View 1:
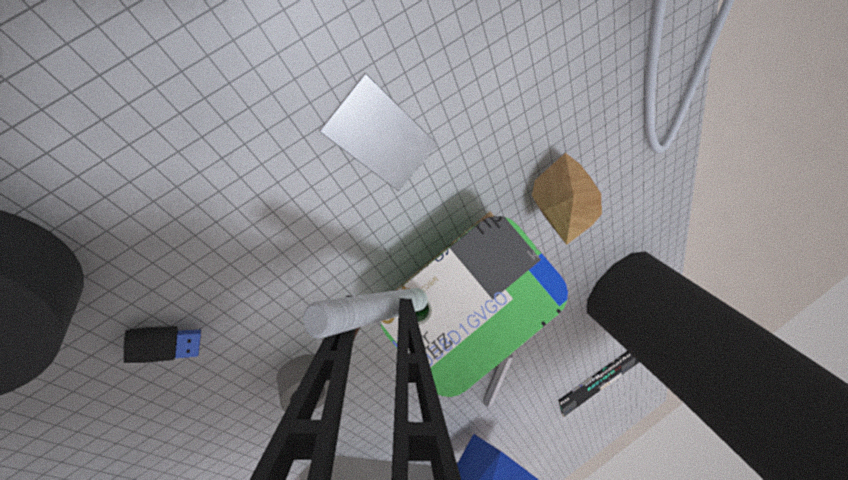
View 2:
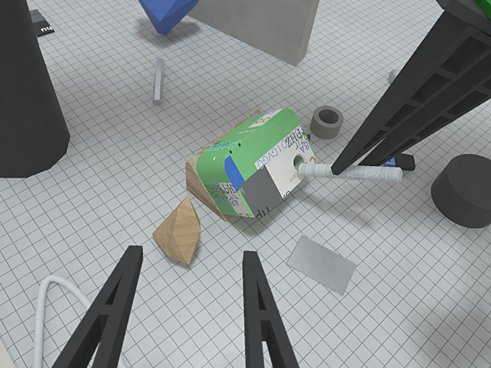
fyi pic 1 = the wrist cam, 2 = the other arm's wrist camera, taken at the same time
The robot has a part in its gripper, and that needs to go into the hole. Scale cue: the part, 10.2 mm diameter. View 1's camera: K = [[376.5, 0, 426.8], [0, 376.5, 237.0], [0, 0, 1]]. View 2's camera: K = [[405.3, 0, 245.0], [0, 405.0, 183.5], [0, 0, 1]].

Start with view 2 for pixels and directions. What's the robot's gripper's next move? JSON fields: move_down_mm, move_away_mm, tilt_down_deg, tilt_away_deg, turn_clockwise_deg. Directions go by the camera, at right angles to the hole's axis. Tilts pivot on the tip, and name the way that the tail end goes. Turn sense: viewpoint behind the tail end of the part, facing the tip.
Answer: {"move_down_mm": -5.2, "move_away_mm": 1.3, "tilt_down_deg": -5, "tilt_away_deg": -18, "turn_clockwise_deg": 0}
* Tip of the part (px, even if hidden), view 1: (417, 299)
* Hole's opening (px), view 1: (417, 310)
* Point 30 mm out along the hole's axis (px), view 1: (412, 322)
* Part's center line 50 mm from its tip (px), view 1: (361, 310)
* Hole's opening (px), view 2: (299, 162)
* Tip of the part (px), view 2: (300, 169)
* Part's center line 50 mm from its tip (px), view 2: (364, 173)
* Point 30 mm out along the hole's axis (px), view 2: (329, 160)
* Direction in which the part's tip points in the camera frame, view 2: [-0.82, -0.07, 0.57]
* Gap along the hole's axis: 1.5 mm
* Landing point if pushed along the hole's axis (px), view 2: (299, 169)
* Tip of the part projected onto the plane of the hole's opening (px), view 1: (418, 298)
